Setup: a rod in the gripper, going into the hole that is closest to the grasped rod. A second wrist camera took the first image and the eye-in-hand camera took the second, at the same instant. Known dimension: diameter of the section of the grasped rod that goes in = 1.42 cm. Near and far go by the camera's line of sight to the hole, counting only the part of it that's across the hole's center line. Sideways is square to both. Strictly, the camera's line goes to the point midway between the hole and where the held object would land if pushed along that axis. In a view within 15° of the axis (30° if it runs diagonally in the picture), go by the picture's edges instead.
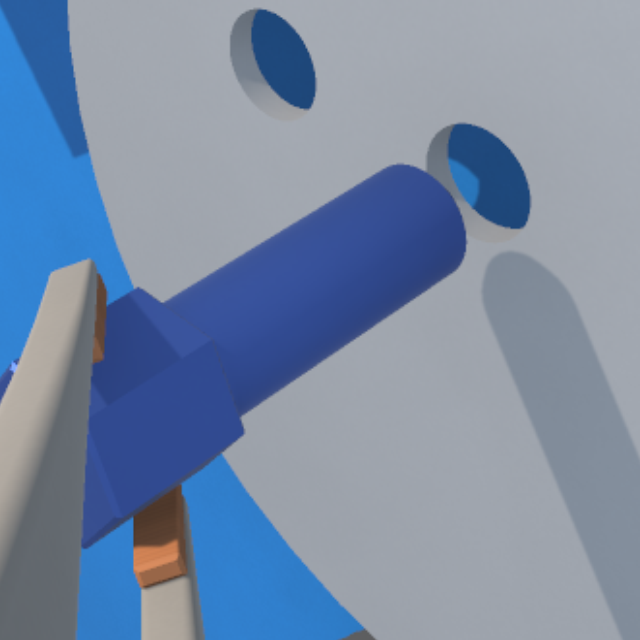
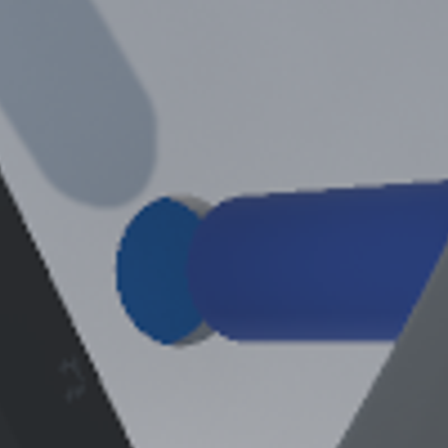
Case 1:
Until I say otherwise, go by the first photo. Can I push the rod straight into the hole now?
Yes. It's lined up and straight, so guide it straight in.
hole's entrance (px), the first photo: (477, 183)
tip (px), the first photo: (424, 216)
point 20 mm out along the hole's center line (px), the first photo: (364, 256)
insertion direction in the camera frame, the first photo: [0.73, -0.44, 0.52]
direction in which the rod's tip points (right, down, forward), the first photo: [0.73, -0.44, 0.52]
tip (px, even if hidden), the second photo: (239, 269)
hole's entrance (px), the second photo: (180, 270)
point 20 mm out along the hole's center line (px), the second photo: (306, 265)
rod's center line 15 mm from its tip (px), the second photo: (338, 265)
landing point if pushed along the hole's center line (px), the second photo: (180, 271)
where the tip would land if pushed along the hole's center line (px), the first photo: (476, 183)
